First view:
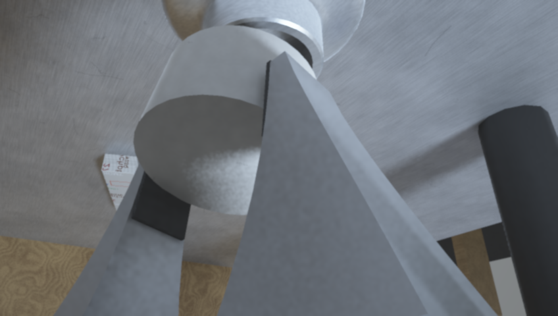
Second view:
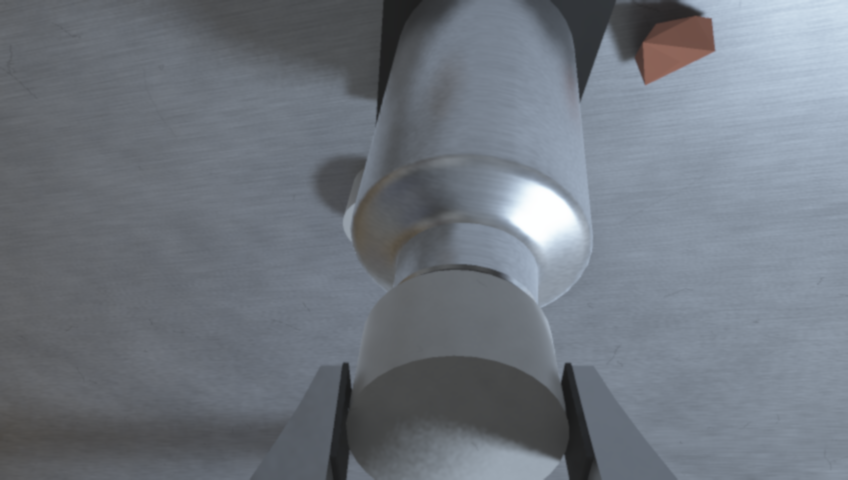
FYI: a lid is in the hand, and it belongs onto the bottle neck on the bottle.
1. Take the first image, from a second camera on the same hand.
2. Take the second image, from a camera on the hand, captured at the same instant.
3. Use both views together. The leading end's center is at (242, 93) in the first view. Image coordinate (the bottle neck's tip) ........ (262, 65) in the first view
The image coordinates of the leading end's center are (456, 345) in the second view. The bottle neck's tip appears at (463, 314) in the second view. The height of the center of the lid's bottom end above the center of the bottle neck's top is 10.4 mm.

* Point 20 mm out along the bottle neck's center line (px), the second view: (454, 410)
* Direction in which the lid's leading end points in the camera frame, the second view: [0.04, -0.54, 0.84]
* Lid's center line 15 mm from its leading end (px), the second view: (456, 412)

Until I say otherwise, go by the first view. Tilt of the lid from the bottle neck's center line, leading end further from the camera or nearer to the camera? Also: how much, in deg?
Further, 13°

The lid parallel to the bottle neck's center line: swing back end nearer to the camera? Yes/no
No
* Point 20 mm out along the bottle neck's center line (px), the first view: (261, 140)
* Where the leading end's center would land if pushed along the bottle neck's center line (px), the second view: (460, 297)
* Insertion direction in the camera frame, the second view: [0.11, -0.73, 0.67]
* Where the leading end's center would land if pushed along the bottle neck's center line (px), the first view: (244, 55)
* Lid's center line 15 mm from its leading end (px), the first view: (228, 145)

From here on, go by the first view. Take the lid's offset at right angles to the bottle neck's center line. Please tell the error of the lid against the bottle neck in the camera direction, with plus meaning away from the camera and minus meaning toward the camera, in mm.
-3.0 mm

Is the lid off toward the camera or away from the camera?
toward the camera
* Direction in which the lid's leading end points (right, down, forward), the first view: [0.11, -0.75, 0.65]

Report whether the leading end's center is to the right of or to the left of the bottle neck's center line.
Left

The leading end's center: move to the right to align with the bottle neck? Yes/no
Yes

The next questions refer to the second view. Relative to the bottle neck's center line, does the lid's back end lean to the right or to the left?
Right

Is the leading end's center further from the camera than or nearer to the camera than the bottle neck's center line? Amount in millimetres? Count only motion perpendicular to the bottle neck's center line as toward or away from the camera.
Nearer, 5.2 mm

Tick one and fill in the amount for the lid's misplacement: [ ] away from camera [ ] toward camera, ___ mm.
Toward camera, 5.2 mm
